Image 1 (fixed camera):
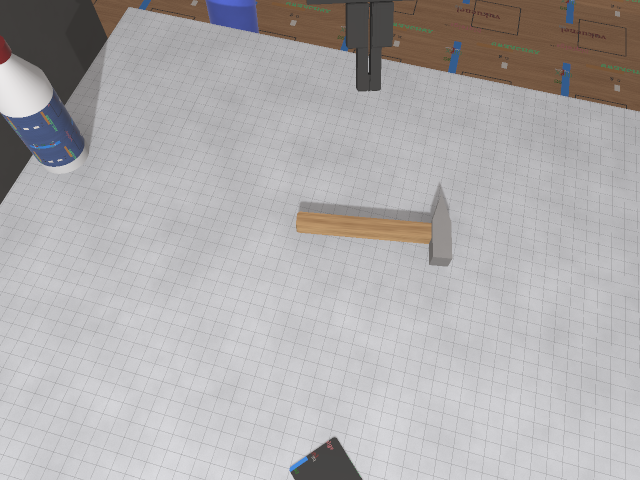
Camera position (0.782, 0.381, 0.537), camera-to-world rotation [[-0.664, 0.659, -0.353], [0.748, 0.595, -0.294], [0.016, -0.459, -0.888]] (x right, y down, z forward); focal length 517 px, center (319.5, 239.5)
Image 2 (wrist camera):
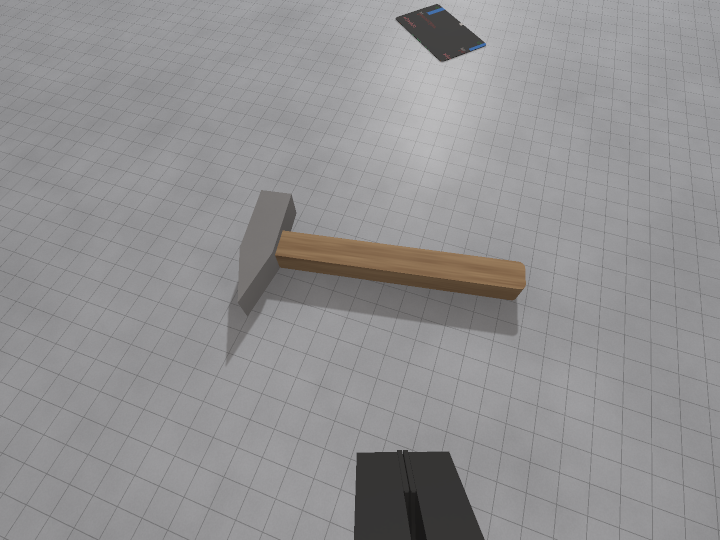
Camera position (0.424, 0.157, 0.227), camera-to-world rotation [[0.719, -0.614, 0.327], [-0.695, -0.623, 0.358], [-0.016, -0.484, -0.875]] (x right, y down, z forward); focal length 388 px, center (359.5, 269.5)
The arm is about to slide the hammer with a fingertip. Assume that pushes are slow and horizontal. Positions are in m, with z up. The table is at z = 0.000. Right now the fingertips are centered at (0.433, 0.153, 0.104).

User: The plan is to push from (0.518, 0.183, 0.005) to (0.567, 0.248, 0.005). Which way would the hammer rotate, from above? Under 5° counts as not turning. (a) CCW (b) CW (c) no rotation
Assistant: a
